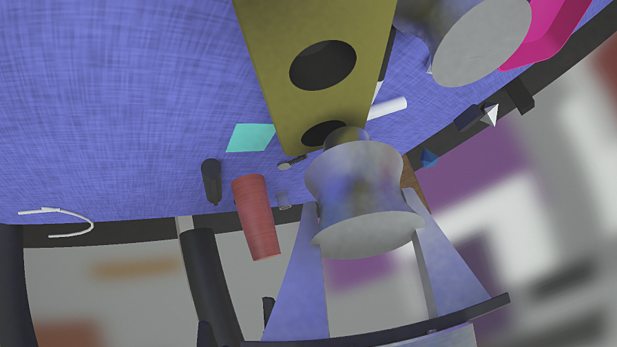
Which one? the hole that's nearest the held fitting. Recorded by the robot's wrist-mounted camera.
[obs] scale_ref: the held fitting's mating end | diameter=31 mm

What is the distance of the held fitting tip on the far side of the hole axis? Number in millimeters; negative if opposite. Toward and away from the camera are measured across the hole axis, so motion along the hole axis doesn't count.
-1.8

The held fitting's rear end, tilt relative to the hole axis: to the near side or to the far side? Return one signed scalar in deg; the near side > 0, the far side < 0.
20

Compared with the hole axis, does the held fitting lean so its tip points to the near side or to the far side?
Far side

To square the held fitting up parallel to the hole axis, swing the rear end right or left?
Right

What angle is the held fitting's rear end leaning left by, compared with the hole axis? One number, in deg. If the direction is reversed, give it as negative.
7

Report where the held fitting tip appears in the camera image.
(346,143)

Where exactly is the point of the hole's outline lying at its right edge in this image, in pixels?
(346,125)

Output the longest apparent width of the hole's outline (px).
48 px

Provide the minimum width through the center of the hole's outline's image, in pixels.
22 px

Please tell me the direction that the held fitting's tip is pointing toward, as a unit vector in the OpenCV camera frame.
[-0.07, -0.79, 0.61]

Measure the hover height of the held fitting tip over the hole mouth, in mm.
12.9 mm

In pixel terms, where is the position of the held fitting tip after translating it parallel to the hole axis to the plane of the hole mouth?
(339,126)

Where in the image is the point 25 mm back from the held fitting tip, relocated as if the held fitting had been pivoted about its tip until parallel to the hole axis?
(361,178)

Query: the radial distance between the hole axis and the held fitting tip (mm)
11.8 mm

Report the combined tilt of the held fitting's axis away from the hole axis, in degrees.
21°
